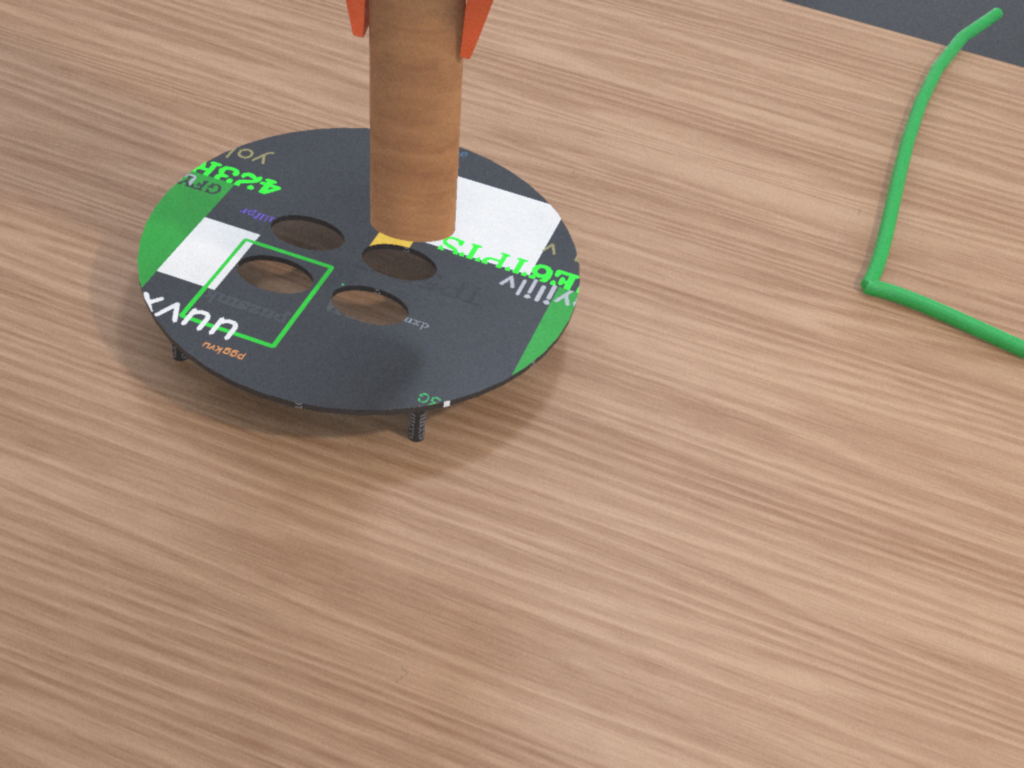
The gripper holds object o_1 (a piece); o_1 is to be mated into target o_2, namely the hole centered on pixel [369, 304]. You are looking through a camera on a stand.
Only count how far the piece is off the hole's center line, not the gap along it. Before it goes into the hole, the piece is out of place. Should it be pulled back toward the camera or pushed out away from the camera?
Pushed out
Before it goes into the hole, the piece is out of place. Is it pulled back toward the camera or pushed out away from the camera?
Pulled back
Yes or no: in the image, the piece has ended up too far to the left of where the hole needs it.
No
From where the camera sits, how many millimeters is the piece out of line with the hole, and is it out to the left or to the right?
12 mm, to the right
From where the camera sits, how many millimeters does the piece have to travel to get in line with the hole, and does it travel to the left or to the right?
12 mm, to the left
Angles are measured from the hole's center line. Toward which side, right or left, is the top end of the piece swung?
left
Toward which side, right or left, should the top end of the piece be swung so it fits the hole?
right
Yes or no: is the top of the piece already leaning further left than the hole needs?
yes
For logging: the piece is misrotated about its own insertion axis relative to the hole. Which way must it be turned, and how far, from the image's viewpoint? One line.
clockwise 11 degrees
